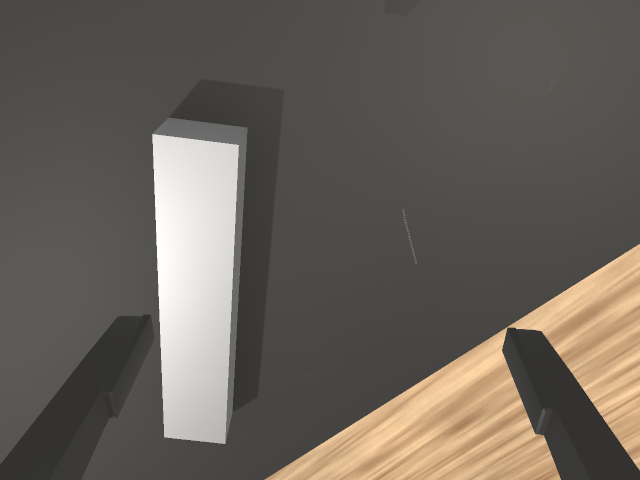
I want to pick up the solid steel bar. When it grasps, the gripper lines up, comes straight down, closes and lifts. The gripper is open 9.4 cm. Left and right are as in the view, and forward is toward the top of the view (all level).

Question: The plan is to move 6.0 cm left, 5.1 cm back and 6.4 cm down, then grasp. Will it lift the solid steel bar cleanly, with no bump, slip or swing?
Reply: No

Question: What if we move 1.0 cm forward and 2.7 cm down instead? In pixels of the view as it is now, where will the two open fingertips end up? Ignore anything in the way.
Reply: (175, 245) and (485, 255)

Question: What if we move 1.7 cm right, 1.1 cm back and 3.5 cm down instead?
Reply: (241, 287) and (521, 296)

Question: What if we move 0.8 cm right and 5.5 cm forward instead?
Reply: (148, 127) and (584, 139)

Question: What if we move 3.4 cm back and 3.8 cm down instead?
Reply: (200, 334) and (458, 343)
